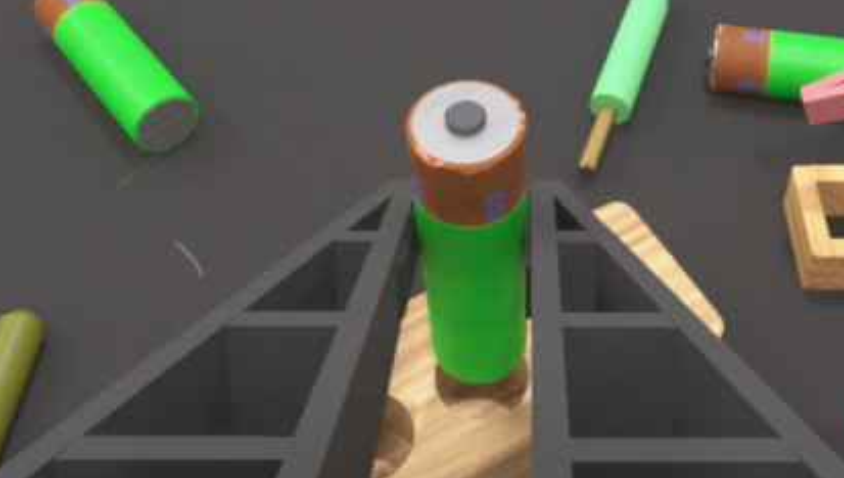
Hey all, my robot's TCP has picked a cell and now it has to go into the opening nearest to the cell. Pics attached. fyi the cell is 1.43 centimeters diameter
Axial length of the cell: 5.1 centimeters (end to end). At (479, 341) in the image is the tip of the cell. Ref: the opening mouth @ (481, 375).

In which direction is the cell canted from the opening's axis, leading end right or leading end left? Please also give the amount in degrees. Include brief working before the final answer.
Leading end at (479, 341)
50 mm back along its center line: (465, 121)
If it were straight, that would be at (466, 121)
The difference has a component of 0.4 px left
At about 8.43 px/mm, that's 0.4 / 8.43 = 0.0 mm
Its rear end leans asin(0.0 / 50) = 0° that way
Final answer: 0°

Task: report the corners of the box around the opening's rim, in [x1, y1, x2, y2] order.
[434, 333, 529, 419]

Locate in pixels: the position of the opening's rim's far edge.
(479, 333)

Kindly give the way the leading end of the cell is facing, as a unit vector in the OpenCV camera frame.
[0.00, 0.71, 0.71]

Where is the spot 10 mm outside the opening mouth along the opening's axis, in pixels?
(479, 342)

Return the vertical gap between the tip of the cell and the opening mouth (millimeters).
10.1 mm

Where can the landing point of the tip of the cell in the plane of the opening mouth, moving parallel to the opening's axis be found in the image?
(481, 375)

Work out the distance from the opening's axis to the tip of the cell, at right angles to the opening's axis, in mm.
0.0 mm
